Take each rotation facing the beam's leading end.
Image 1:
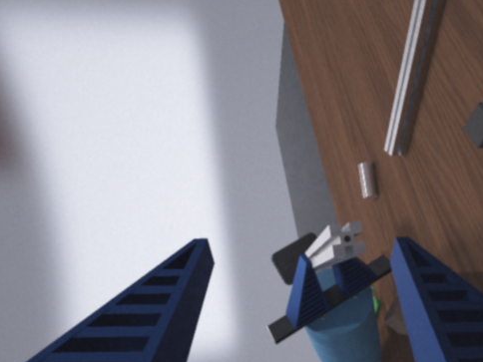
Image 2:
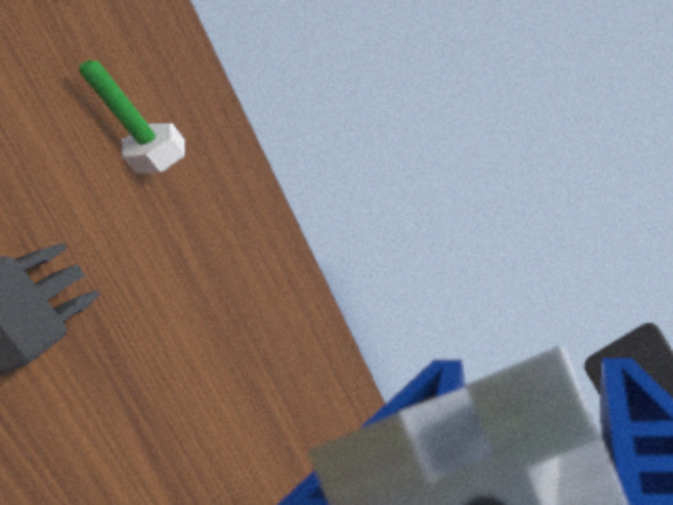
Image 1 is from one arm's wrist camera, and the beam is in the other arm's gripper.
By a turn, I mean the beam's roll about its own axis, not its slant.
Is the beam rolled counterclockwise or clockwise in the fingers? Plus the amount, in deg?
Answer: 22 degrees clockwise
